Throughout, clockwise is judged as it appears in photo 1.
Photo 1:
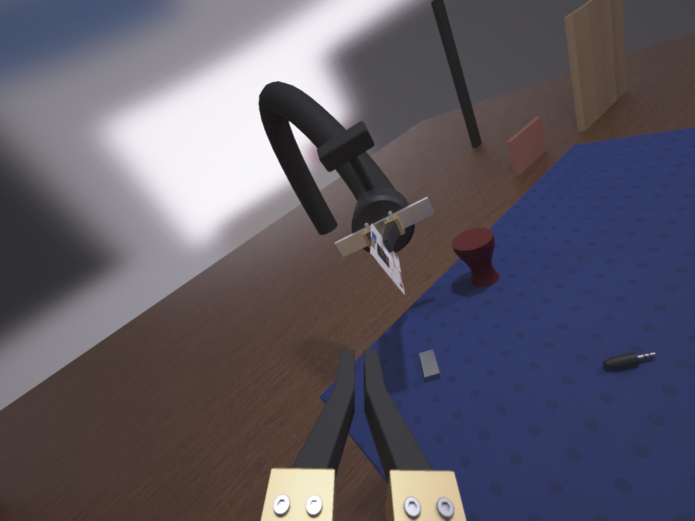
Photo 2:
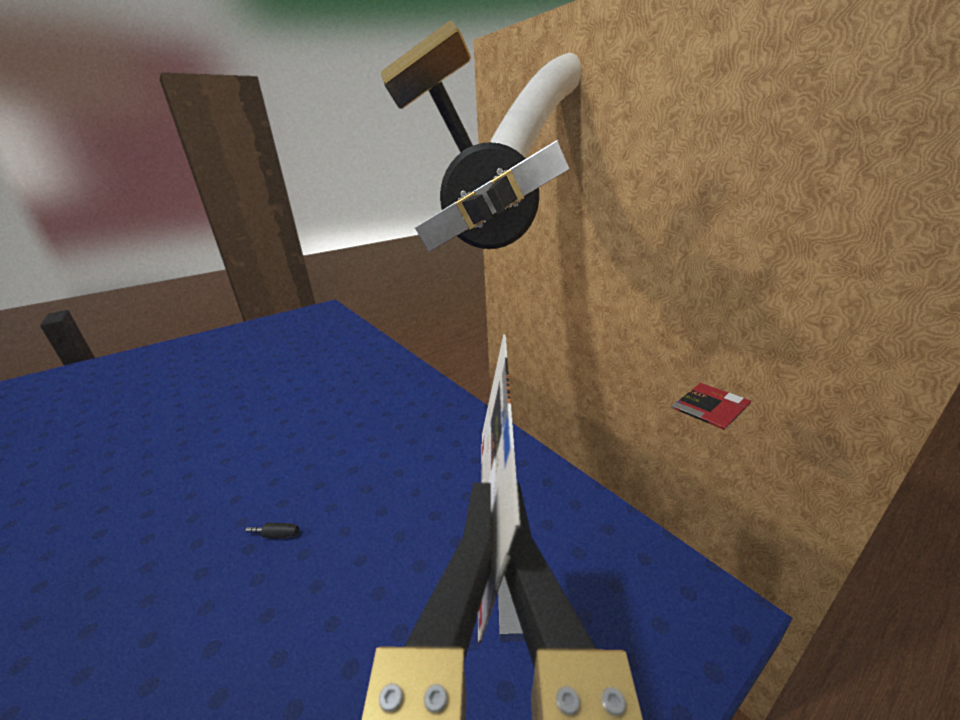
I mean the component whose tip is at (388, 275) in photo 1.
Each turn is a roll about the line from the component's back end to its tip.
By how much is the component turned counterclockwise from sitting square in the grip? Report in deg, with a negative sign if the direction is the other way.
+9
